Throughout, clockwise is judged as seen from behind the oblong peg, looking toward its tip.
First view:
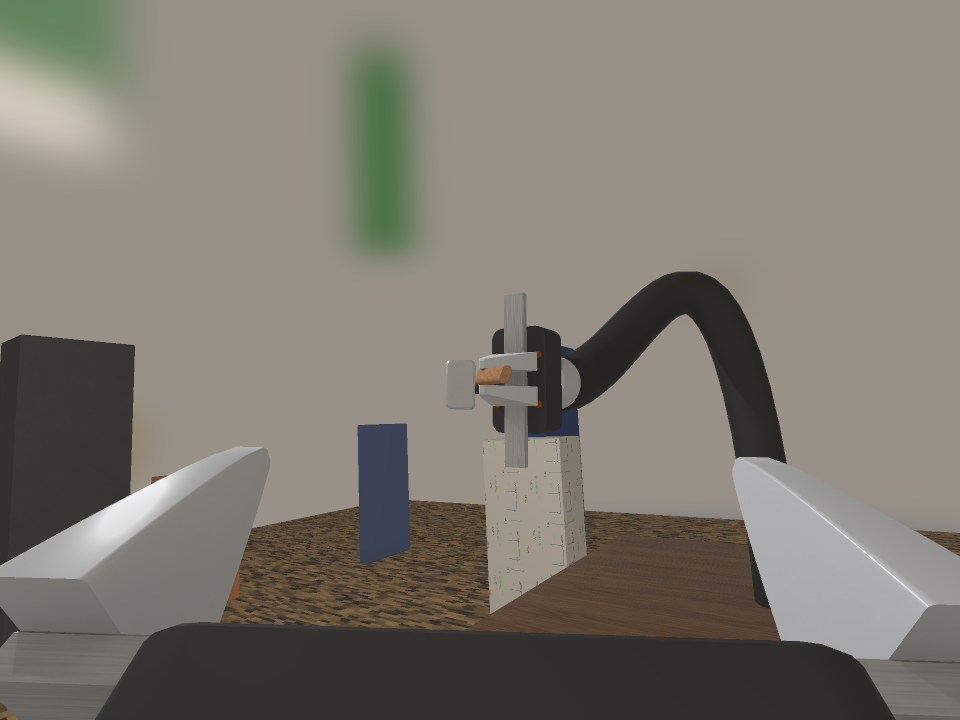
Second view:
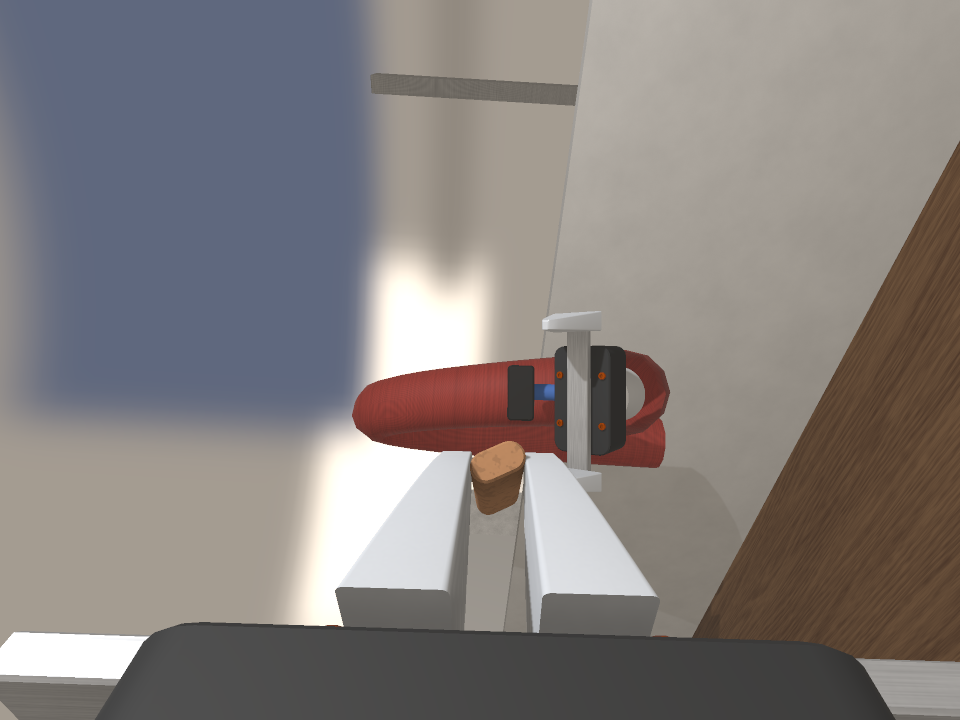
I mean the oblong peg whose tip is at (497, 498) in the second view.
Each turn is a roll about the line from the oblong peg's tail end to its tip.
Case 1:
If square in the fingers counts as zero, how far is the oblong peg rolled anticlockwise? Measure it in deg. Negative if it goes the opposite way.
25
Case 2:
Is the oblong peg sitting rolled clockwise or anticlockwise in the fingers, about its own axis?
anticlockwise
